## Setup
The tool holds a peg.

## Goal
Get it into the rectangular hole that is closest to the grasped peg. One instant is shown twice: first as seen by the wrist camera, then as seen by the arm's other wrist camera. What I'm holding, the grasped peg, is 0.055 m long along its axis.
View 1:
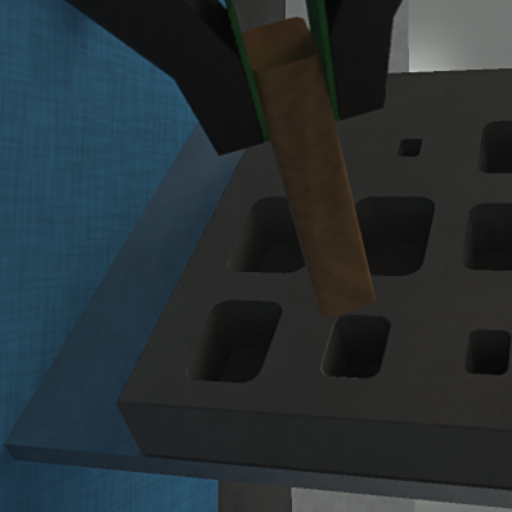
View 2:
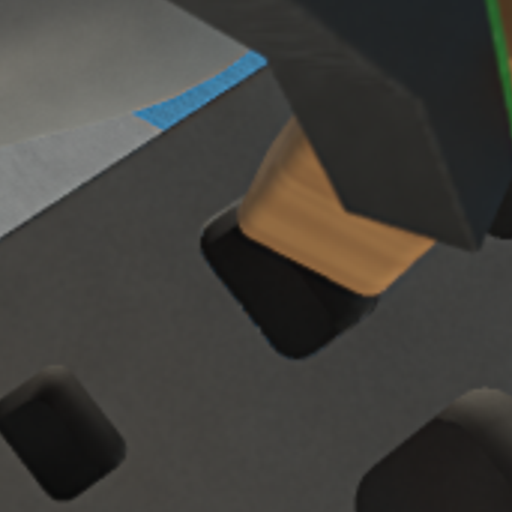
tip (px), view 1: [341, 285]
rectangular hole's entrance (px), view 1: [356, 345]
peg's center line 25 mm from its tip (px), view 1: [315, 187]
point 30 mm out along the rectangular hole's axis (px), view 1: [328, 239]
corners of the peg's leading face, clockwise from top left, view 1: [306, 268], [358, 253], [377, 302], [322, 320]
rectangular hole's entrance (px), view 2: [289, 267]
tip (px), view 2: [330, 214]
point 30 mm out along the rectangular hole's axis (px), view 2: [369, 178]
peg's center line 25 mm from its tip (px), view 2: [406, 127]
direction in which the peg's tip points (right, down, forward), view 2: [-0.37, 0.30, 0.88]
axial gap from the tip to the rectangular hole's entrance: 18 mm
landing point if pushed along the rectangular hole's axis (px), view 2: [285, 265]
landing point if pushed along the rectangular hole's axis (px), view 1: [356, 346]
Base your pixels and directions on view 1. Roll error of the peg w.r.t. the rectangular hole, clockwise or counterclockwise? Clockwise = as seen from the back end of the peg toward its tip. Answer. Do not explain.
counterclockwise
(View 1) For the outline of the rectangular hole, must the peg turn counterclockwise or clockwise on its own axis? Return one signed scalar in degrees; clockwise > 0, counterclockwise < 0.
27
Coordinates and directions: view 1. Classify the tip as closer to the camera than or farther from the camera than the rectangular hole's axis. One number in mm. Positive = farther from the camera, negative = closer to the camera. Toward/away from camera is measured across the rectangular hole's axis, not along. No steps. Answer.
-1
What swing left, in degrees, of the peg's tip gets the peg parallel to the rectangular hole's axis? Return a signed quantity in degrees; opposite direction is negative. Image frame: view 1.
0
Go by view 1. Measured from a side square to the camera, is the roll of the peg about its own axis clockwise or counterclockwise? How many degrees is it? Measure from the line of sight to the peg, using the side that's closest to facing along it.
3° counterclockwise
